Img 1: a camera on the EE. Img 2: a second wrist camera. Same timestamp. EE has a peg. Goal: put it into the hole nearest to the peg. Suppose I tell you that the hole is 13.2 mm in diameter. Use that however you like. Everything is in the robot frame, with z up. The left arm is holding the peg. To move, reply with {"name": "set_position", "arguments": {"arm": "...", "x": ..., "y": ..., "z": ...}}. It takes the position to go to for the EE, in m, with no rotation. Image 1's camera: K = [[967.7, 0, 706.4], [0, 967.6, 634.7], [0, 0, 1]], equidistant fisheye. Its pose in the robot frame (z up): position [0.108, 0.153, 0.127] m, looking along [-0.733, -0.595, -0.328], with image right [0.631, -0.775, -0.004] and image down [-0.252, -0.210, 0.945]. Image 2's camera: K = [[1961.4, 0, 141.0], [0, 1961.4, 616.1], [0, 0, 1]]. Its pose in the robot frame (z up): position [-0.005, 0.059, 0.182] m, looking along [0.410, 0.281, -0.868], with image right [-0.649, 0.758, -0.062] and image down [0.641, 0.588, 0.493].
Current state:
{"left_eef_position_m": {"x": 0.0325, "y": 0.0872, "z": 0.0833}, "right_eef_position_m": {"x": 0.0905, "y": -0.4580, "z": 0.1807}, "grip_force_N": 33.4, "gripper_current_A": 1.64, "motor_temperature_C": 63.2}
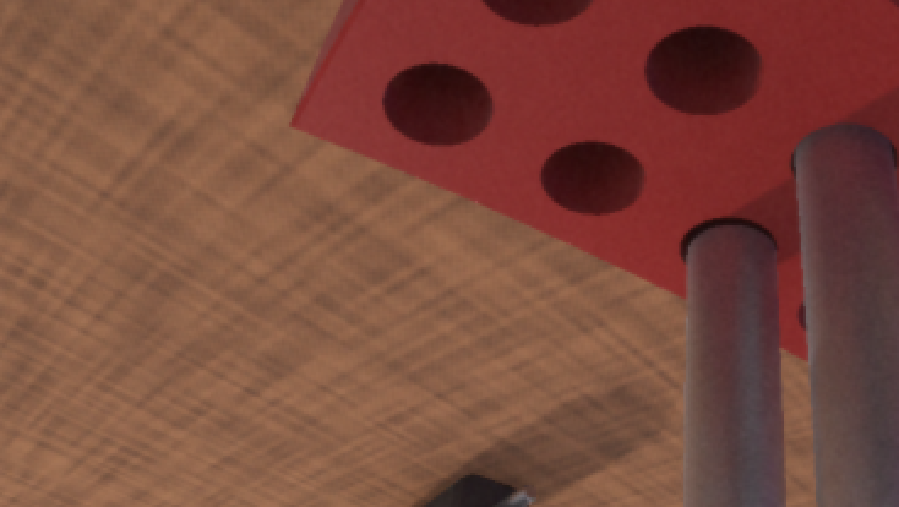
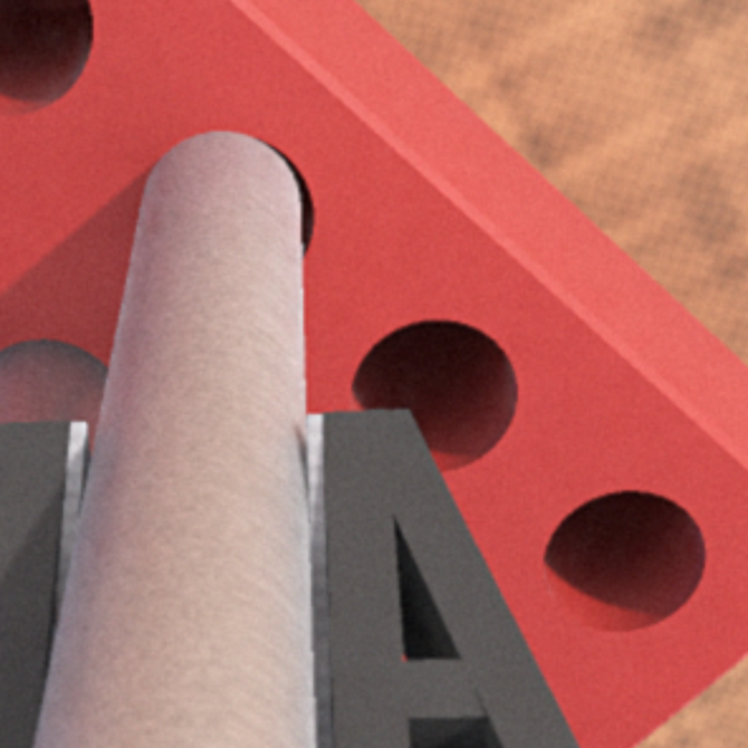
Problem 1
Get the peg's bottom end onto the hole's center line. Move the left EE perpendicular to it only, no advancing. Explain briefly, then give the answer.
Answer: Now at {"x": 0.0325, "y": 0.0872, "z": 0.0833}
Move by {"x": 0.0003, "y": 0.0009, "z": 0.0000}
x: 0.0325 + 0.0003 = 0.0328
y: 0.0872 + 0.0009 = 0.0881
z: 0.0833 + 0.0000 = 0.0833
Answer: {"name": "set_position", "arguments": {"arm": "left", "x": 0.0328, "y": 0.0881, "z": 0.0833}}
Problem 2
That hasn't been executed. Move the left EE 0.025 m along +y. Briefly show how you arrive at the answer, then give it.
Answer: Now at {"x": 0.0325, "y": 0.0872, "z": 0.0833}
Move by {"x": 0.0000, "y": 0.0250, "z": 0.0000}
x: 0.0325 + 0.0000 = 0.0325
y: 0.0872 + 0.0250 = 0.1122
z: 0.0833 + 0.0000 = 0.0833
Answer: {"name": "set_position", "arguments": {"arm": "left", "x": 0.0325, "y": 0.1122, "z": 0.0833}}
